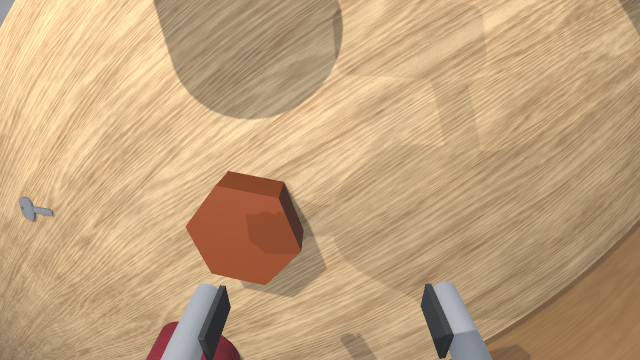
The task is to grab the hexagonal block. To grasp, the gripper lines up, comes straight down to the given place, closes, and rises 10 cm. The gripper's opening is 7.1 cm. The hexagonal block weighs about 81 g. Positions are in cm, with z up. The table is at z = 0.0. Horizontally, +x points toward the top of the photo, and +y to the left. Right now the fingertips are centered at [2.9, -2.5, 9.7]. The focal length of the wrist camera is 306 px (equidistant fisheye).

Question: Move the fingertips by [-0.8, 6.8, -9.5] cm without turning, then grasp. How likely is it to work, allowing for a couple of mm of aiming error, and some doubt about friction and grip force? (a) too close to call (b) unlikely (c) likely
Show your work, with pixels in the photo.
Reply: Open fingertips: [175, 205] and [274, 206]
Their height above the table: 0.2 cm
Way in: a finger hits the hexagonal block at [271, 215].
Answer: b
